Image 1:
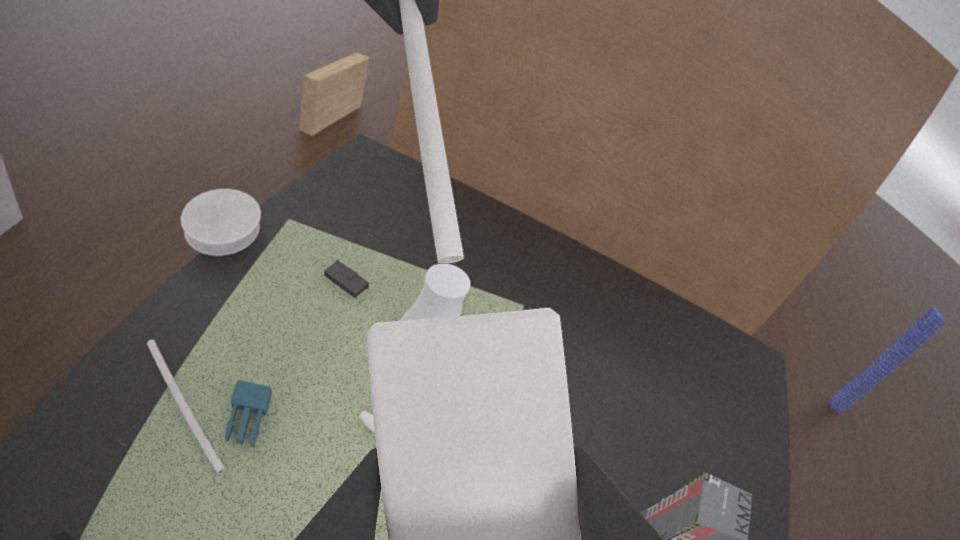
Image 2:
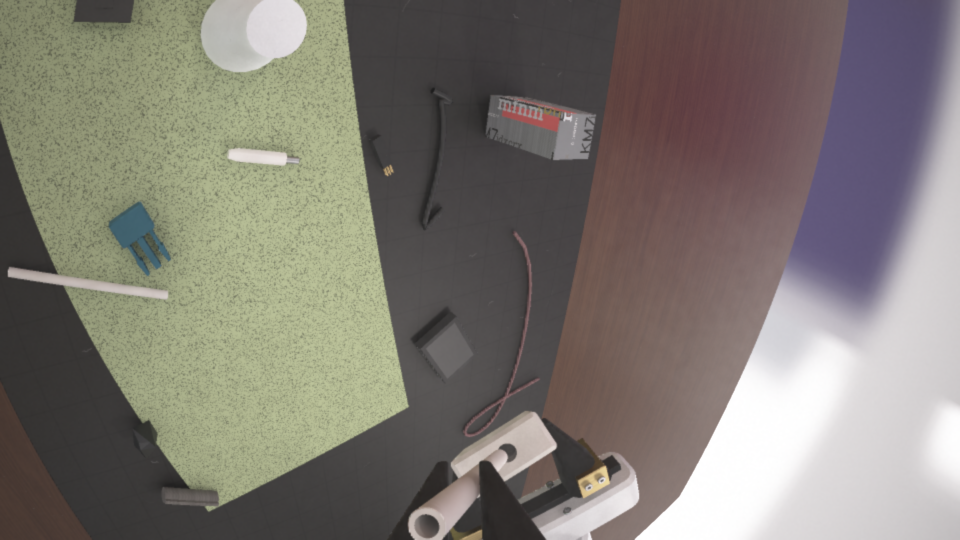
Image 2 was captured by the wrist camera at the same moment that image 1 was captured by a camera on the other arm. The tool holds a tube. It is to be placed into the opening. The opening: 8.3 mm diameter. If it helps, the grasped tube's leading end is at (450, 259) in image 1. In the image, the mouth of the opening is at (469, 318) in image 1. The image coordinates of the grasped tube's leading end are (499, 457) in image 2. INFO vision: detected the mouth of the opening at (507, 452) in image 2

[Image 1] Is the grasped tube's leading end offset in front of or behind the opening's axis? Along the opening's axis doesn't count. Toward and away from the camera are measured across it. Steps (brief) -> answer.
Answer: Leading end at (450, 259), opening at (469, 318)
Gap along the axis ≈ 14.8 mm
Pushed straight in, it lands at (456, 320)
Its miss has a component of 0.4 px away from the viewer
Scale that way ≈ 0.39 px/mm
Offset = 0.4 / 0.39 = 1.0 mm
Answer: Behind
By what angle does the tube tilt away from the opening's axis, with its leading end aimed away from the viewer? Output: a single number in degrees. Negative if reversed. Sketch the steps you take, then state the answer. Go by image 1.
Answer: Leading end at (450, 259)
50 mm back along its center line: (422, 88)
If it were straight, that would be at (435, 82)
The difference has a component of 4.2 px away from the viewer
At about 1.9 px/mm, that's 4.2 / 1.9 = 2.2 mm
Its tail end leans asin(2.2 / 50) = 3° that way, so its leading end points toward the viewer
Answer: -3
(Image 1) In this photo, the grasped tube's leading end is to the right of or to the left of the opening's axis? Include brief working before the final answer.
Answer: Leading end at (450, 259), opening at (469, 318)
Gap along the axis ≈ 14.8 mm
Pushed straight in, it lands at (456, 320)
Its miss has a component of 12.7 px to the left
Scale that way ≈ 4.23 px/mm
Offset = 12.7 / 4.23 = 3.0 mm
Answer: Left
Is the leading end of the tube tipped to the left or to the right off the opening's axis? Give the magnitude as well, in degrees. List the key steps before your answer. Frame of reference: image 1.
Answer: Leading end at (450, 259)
50 mm back along its center line: (422, 88)
If it were straight, that would be at (435, 82)
The difference has a component of 13.8 px to the left
At about 3.61 px/mm, that's 13.8 / 3.61 = 3.8 mm
Its tail end leans asin(3.8 / 50) = 4° that way, so its leading end points to the right
Answer: Right, 4 degrees
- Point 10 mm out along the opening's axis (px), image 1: (464, 277)
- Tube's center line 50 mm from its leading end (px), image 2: (482, 473)
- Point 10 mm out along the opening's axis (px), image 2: (507, 455)
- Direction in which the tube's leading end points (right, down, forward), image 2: [0.13, 0.28, 0.95]
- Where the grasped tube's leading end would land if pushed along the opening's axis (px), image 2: (499, 453)
